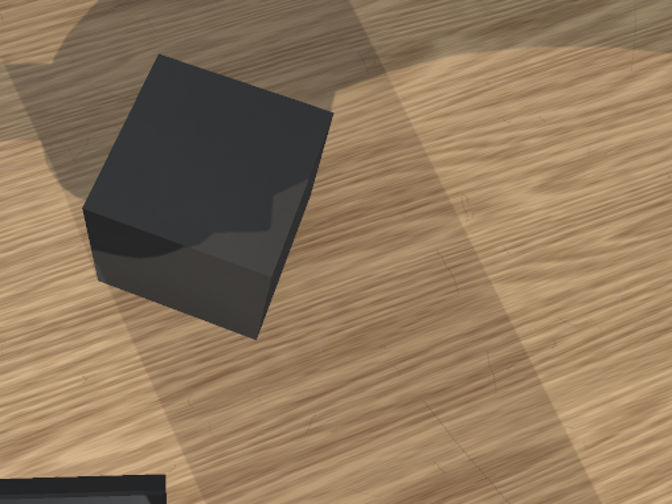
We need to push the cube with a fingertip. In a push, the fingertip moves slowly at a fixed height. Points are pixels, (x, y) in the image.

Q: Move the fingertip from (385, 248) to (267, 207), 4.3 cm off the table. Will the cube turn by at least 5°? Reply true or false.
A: false
